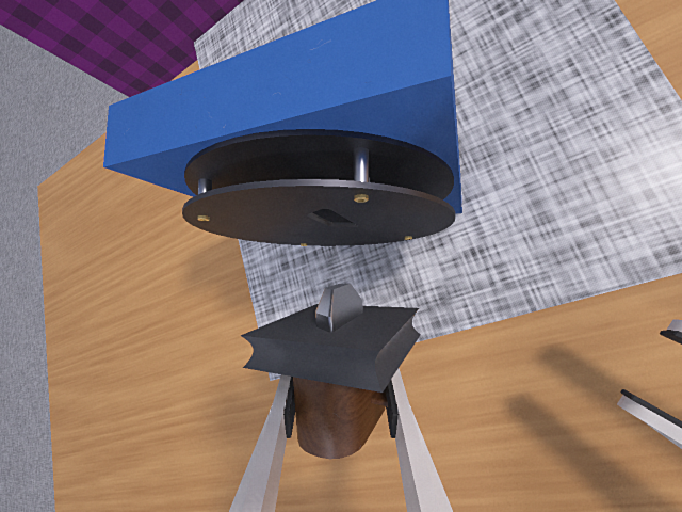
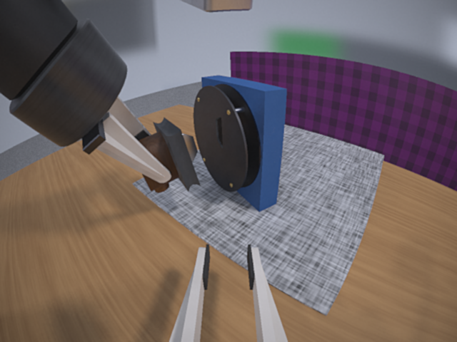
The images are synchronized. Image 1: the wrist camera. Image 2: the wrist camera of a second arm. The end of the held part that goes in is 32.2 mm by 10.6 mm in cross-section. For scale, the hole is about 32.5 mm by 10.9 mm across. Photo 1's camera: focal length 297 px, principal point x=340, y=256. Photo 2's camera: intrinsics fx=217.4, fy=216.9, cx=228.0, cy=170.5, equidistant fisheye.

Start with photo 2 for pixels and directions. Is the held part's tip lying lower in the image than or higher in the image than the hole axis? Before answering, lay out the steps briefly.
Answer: Tip at x=194, y=143, hole at x=219, y=131
Gap along the axis ≈ 27.7 mm
Pushed straight in, it lands at x=219, y=136
Its miss has a component of 5.1 px toward the bottom of the picture
Scale that way ≈ 0.97 px/mm
Offset = 5.1 / 0.97 = 5.3 mm
=> Lower

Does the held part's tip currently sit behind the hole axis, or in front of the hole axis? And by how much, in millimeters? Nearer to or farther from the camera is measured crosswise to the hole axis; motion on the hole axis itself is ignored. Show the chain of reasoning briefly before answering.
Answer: Photo 2: tip at x=194, y=143, hole at x=219, y=131
Photo 1: tip at x=336, y=286, hole at x=332, y=220
Let g be the gap along the axis, d the offset away from photo 2's camera, and s the offset downward in photo 2
s ≈ 5.2 mm
In photo 2 it looks 26.3 mm out along the axis: 0.9 g + 0.43 d - 0.01 s = 26.3
In photo 1 it looks 2.1 mm across the axis (right is positive): -0.65 d + 0.76 s = 2.1
Solving: g = 27.9 mm, d = 2.8 mm
=> 2.8 mm behind

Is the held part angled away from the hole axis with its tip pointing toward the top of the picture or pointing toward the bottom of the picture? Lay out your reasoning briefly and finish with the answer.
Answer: Tip at x=194, y=143
30 mm back along its center line: x=167, y=155
If it were straight, that would be at x=165, y=151
The difference has a component of 4.7 px toward the bottom of the picture
At about 1.05 px/mm, that's 4.7 / 1.05 = 4.5 mm
Its back end leans asin(4.5 / 30) = 9° that way, so its tip points toward the top of the picture
=> Up

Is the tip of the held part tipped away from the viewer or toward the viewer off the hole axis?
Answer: Toward

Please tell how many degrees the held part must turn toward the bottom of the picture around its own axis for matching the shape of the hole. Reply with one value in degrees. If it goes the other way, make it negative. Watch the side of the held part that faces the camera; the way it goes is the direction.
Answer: 4

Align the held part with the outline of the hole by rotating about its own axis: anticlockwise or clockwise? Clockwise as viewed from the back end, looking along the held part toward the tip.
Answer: Clockwise

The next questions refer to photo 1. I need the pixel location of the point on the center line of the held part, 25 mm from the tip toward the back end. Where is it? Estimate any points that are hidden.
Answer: x=340, y=343

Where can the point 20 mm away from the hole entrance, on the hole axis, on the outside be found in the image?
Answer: x=331, y=267

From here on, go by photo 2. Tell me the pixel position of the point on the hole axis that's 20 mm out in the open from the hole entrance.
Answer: x=201, y=135

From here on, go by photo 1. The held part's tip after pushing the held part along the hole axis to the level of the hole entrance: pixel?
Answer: x=336, y=223

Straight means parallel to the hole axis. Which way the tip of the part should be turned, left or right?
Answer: It should be turned to the right.

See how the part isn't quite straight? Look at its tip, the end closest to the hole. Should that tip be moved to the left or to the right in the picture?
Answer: Right
